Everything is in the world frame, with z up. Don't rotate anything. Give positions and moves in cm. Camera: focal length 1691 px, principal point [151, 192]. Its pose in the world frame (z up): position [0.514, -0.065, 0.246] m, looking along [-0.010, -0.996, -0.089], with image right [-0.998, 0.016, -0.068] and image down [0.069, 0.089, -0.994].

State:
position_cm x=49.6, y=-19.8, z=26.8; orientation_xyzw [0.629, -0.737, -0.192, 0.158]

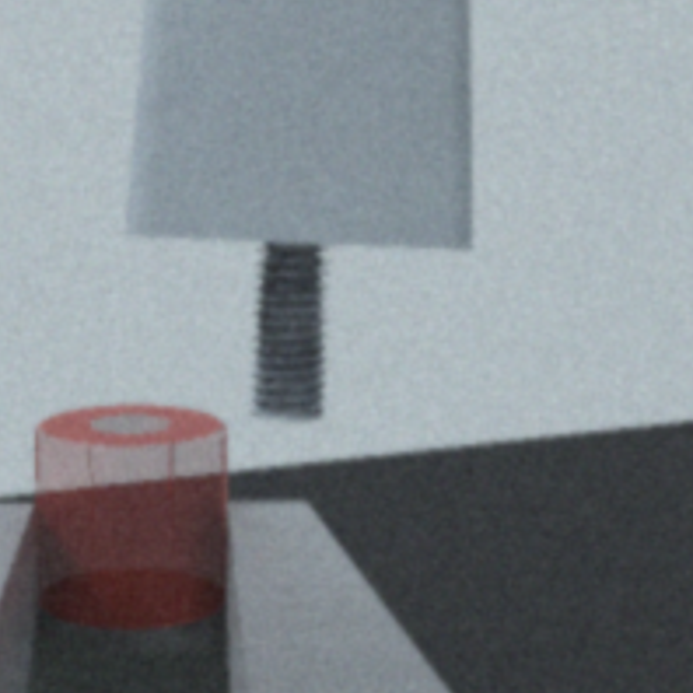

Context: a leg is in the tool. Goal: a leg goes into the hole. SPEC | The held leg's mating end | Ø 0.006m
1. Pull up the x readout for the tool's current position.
49.6 cm

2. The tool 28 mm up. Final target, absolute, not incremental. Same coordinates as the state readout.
x=49.6, y=-19.8, z=29.6
